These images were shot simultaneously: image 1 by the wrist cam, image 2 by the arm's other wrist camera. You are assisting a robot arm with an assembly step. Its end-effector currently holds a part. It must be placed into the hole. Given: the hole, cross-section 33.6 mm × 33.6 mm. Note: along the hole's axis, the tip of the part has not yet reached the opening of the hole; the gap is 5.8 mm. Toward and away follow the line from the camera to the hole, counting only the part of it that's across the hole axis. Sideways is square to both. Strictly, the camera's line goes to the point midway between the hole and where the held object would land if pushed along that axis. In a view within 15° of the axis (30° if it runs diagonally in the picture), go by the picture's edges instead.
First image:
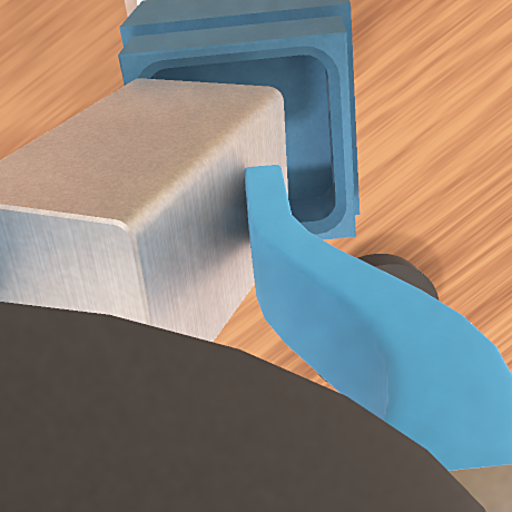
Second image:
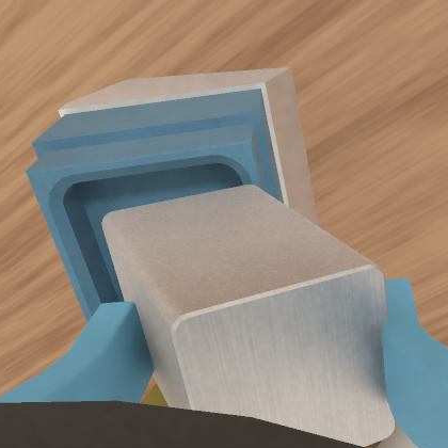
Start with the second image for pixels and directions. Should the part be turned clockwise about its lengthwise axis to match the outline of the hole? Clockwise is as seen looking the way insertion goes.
no

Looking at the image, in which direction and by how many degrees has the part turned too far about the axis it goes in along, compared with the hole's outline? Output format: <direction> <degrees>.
clockwise 2.8

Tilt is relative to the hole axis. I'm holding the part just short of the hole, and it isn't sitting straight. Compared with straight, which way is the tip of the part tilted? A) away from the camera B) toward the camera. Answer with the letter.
A

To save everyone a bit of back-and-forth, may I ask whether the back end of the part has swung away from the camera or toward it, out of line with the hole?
Toward

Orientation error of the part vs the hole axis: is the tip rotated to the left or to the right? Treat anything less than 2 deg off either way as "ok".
left

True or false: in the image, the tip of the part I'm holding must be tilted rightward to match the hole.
True

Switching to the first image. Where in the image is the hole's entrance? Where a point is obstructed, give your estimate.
(244, 152)

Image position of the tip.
(212, 161)

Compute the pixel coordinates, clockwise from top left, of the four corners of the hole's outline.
(141, 73), (327, 55), (337, 223), (173, 237)

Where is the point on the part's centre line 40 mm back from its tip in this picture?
(93, 271)

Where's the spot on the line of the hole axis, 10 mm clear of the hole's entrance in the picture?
(242, 173)

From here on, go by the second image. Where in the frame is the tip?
(199, 272)

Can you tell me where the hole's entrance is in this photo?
(171, 259)

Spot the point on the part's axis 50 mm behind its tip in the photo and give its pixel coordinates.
(299, 385)

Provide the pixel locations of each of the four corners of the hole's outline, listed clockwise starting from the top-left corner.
(53, 188), (236, 162), (273, 319), (114, 345)

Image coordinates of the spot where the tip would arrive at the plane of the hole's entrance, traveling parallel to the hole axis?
(202, 260)

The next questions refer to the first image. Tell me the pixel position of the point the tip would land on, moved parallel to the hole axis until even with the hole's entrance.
(214, 149)

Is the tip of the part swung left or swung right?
It's swung right.
